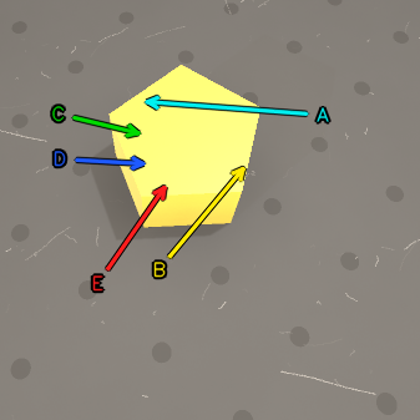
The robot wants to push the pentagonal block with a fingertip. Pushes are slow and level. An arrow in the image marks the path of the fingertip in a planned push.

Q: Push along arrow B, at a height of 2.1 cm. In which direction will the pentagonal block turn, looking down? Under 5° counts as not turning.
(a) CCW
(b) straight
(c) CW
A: a
